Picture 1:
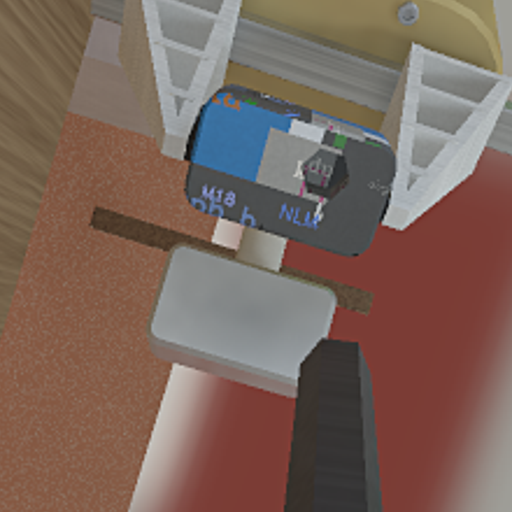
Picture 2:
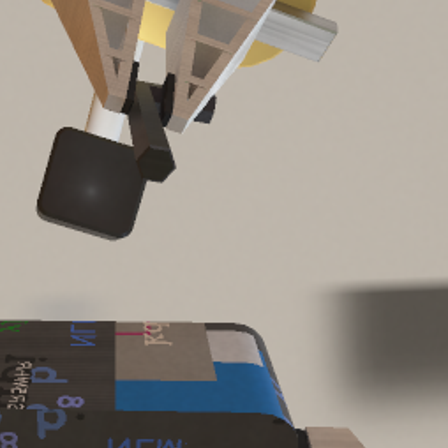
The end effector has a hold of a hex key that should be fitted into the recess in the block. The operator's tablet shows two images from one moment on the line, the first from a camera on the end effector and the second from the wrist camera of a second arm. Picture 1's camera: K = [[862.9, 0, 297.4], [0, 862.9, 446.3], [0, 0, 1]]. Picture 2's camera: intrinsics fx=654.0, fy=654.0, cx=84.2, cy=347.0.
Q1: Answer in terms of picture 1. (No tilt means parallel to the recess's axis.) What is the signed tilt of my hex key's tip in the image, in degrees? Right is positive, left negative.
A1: 2°
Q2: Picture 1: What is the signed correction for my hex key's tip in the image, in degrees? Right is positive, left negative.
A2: -2°
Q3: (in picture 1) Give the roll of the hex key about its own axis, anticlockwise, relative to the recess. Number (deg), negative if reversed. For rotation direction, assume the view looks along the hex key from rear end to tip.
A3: +10
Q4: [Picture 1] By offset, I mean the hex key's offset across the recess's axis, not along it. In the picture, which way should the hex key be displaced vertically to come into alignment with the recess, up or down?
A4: Up
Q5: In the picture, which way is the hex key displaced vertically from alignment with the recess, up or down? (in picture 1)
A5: Down
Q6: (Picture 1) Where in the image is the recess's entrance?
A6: (325, 174)
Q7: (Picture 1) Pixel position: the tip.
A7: (335, 367)
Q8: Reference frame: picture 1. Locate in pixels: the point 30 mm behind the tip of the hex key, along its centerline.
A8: (334, 503)
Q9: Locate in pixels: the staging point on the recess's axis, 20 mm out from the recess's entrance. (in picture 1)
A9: (327, 198)
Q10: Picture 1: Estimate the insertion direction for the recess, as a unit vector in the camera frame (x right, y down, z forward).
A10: [0.02, -0.46, 0.89]
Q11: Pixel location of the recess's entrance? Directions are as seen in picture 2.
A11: (154, 411)
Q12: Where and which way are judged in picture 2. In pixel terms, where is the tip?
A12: (156, 165)
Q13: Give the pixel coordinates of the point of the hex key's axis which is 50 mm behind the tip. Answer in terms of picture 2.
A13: (140, 103)
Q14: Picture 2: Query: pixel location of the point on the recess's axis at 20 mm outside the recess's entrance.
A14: (147, 324)
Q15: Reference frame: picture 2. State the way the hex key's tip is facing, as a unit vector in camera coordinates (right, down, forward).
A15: [-0.01, 0.55, -0.83]
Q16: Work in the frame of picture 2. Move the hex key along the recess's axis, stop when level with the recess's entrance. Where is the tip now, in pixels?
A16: (187, 349)
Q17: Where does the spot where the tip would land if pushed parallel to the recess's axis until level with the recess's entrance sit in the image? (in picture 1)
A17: (327, 229)
